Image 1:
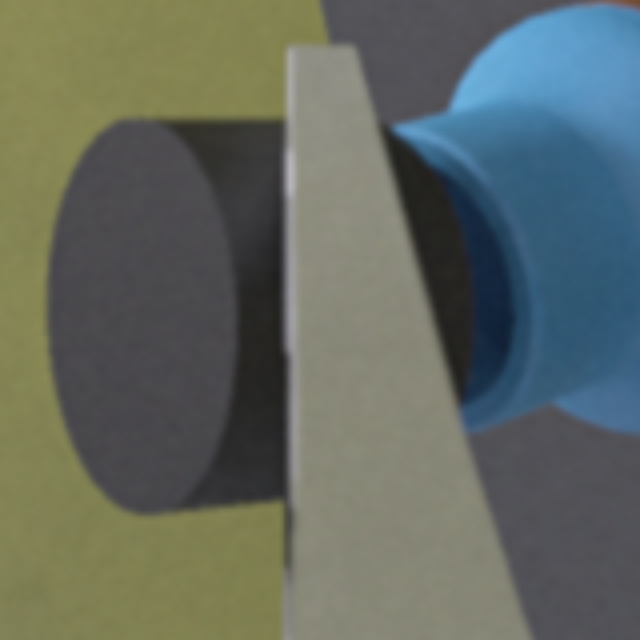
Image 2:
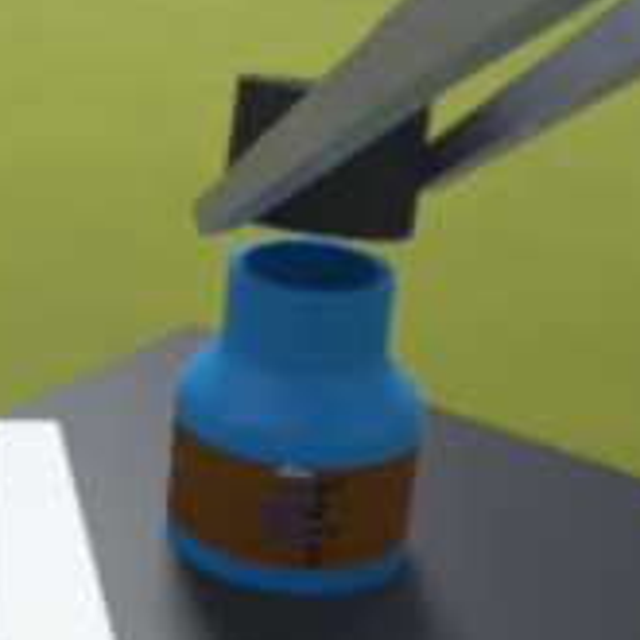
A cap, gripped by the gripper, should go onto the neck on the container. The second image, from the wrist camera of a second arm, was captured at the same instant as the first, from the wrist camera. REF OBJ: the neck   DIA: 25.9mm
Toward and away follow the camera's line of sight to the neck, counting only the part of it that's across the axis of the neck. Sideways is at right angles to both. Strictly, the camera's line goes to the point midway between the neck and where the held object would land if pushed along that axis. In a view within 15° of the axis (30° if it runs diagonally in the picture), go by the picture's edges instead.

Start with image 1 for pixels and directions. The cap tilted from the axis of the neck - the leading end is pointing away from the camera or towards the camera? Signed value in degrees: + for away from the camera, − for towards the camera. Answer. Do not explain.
-2
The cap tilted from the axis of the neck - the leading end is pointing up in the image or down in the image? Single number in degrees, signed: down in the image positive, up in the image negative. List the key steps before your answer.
Leading end at (362, 302)
20 mm back along its center line: (147, 312)
If it were straight, that would be at (164, 369)
The difference has a component of 59.6 px up in the image
At about 13.5 px/mm, that's 59.6 / 13.5 = 4.4 mm
Its back end leans asin(4.4 / 20) = 13° that way, so its leading end points down in the image
So: 13
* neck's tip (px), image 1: (421, 281)
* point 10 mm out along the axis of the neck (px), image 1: (331, 311)
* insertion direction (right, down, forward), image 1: [0.78, -0.13, 0.61]
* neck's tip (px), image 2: (311, 264)
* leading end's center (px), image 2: (315, 224)
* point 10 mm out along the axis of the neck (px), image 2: (317, 203)
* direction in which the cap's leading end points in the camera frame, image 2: [-0.11, 0.98, 0.15]
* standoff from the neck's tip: 6.7 mm
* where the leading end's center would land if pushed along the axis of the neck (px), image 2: (311, 264)
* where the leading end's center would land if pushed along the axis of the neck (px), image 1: (421, 282)
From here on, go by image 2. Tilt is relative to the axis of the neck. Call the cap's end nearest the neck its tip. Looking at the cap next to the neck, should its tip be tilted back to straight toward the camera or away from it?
Its tip should be tilted back away from the camera.
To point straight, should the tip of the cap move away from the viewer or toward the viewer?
away
